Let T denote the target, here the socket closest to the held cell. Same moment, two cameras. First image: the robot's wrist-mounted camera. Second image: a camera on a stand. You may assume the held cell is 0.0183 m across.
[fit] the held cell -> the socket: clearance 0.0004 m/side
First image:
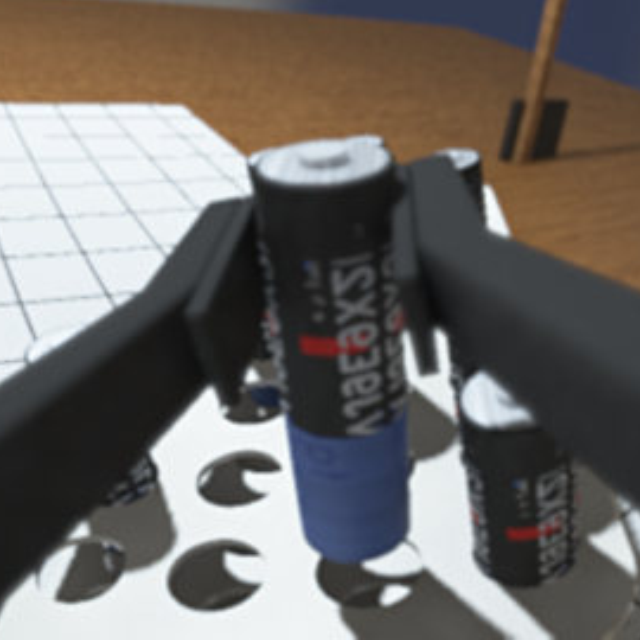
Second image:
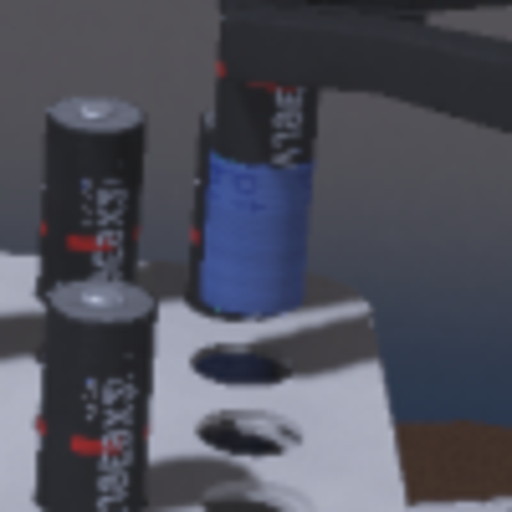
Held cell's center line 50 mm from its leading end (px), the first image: [332, 266]
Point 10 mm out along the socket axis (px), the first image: [359, 532]
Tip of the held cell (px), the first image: [356, 525]
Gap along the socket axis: 12.8 mm
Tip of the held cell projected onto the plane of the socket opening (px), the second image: [247, 365]
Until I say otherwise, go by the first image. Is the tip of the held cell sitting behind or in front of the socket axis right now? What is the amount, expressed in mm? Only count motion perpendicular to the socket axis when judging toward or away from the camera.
In front, 0.8 mm
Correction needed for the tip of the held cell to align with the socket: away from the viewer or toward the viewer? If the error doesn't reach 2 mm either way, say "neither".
neither
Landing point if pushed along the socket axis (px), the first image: [368, 571]
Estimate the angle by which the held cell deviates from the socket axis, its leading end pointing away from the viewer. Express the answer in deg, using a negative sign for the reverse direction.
1
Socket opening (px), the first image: [368, 567]
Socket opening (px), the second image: [242, 364]
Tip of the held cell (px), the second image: [252, 300]
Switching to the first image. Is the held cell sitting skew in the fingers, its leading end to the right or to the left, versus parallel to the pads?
Left
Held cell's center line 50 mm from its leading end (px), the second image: [272, 29]
